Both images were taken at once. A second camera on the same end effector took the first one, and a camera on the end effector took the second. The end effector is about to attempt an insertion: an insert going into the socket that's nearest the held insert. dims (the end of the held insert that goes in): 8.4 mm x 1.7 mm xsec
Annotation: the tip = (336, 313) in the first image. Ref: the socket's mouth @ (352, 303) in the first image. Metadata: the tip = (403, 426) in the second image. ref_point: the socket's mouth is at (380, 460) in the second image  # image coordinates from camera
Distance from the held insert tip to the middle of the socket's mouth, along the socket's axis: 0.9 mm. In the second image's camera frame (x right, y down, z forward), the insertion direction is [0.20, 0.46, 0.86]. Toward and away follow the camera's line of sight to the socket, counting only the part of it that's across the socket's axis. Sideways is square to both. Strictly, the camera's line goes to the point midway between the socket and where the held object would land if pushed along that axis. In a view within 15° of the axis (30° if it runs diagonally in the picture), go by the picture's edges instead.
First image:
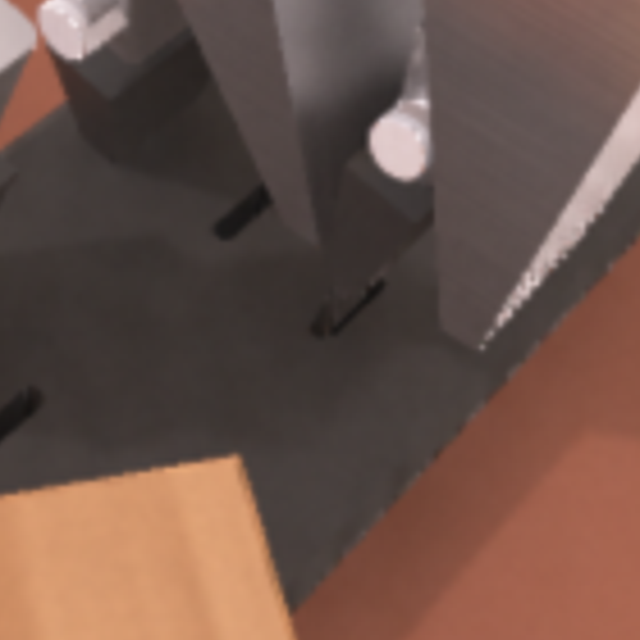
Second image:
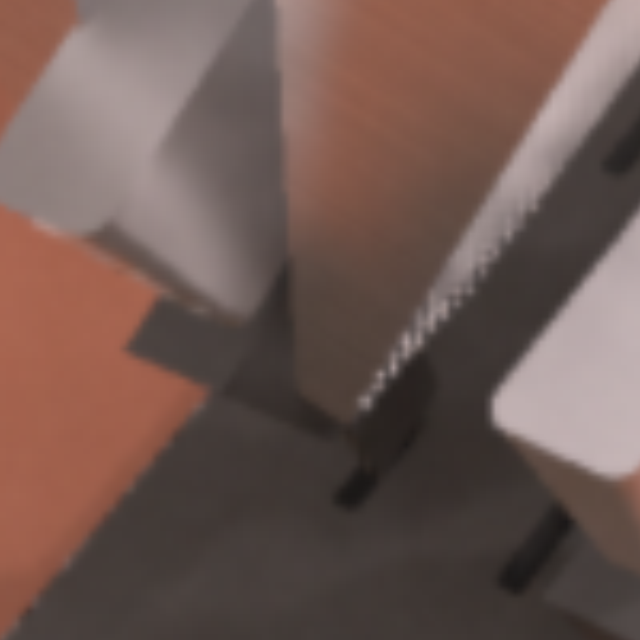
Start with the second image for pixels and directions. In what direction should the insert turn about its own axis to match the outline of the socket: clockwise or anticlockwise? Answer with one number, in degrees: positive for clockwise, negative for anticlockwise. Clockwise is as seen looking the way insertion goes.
+2.1
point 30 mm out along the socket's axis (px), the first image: (445, 123)
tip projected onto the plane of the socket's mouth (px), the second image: (405, 433)
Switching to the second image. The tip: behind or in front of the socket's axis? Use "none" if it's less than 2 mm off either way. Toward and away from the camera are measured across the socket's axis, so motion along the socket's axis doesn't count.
none
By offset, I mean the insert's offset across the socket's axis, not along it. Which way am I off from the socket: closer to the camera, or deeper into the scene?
Deeper into the scene.
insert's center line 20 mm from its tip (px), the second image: (308, 274)
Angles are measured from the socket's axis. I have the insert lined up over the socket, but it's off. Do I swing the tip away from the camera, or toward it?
Toward the camera.
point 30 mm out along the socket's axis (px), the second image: (279, 154)
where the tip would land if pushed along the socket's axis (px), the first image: (334, 317)
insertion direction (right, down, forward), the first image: [-0.33, 0.33, 0.89]
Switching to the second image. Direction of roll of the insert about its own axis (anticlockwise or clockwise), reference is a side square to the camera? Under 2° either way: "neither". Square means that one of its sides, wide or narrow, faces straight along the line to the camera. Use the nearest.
anticlockwise
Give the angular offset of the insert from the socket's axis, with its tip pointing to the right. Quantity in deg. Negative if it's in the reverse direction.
+8.2
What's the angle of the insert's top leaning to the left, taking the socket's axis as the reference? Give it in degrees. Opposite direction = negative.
+8.2
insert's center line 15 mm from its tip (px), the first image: (395, 217)
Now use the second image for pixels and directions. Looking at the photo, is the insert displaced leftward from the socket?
No
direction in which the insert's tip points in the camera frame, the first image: [-0.43, 0.43, 0.79]
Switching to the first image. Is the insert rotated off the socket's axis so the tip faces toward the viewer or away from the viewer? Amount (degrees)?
toward, 9.7°
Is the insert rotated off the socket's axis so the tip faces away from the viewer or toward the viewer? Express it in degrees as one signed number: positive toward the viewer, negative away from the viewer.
+9.7
